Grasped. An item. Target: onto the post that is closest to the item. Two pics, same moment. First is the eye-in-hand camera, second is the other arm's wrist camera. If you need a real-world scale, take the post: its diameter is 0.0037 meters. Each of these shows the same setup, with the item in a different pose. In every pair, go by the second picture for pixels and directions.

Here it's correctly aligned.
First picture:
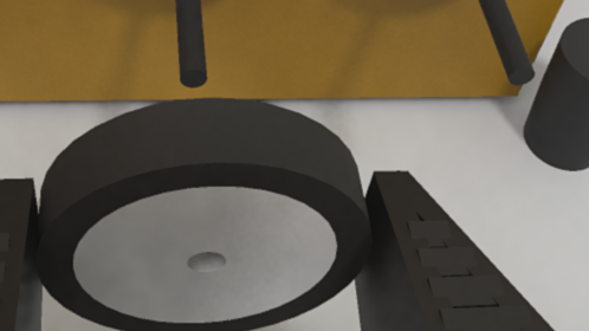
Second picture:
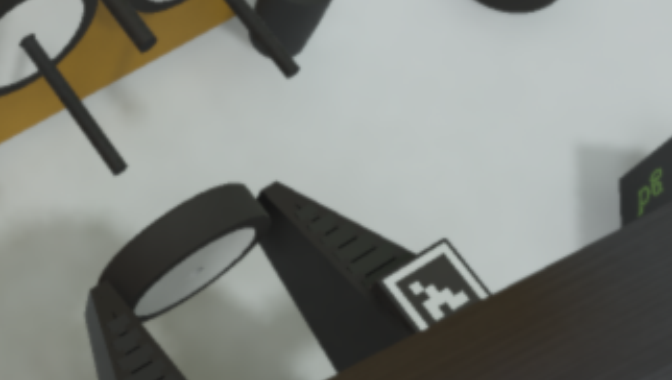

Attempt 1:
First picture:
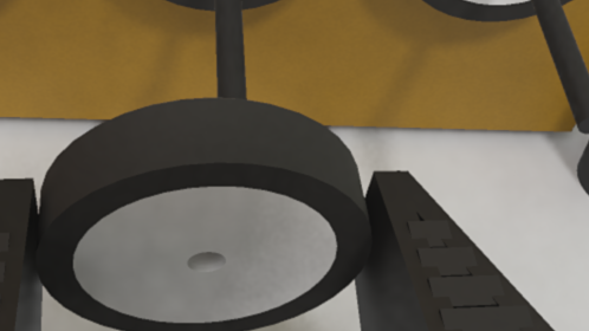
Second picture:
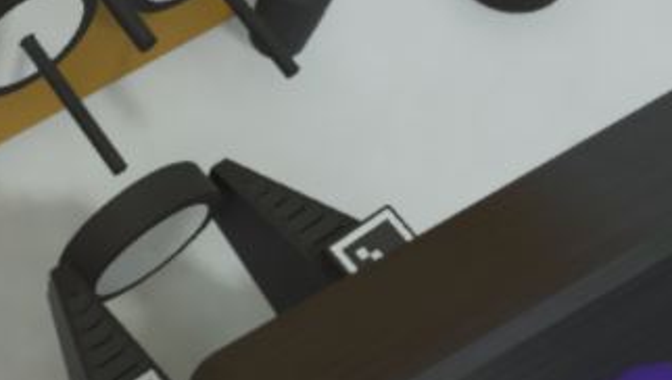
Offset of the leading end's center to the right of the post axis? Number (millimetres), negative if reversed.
-5.1
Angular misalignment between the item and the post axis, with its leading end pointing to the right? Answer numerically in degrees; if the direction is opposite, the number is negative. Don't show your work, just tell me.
-3
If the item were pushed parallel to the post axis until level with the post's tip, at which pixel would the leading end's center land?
(104, 188)
